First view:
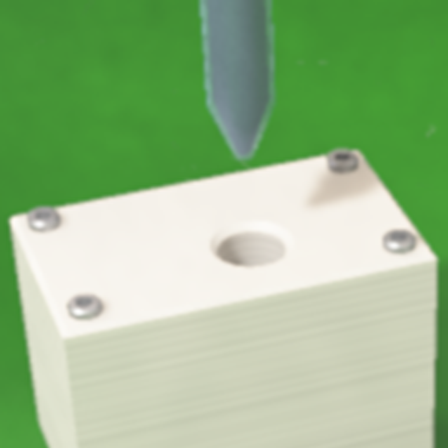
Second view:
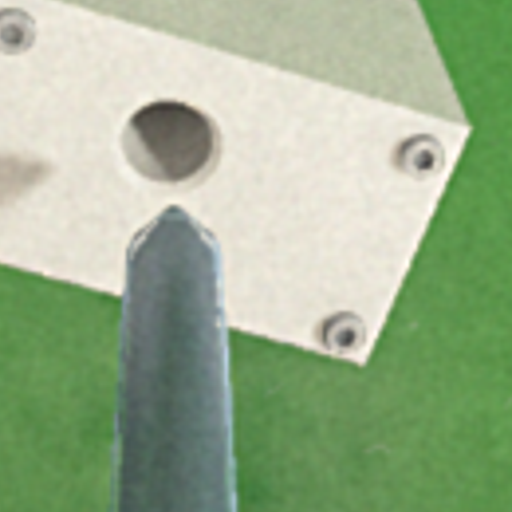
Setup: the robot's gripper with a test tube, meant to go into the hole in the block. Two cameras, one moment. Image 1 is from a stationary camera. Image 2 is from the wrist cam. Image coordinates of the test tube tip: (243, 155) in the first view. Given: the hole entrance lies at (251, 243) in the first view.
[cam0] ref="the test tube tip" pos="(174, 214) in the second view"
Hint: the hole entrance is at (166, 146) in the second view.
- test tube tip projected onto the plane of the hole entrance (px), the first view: (248, 246)
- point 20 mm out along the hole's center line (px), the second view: (165, 220)
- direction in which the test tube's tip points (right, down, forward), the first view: [0.00, 0.74, 0.67]
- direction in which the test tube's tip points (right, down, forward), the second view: [-0.04, -0.33, 0.94]
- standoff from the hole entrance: 0.0195 m
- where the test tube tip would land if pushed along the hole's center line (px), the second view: (174, 143)

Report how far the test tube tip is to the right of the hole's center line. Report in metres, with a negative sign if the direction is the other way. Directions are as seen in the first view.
-0.0006

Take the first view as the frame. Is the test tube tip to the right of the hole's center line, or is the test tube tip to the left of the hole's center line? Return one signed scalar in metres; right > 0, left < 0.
-0.0006
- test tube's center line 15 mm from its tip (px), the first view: (240, 80)
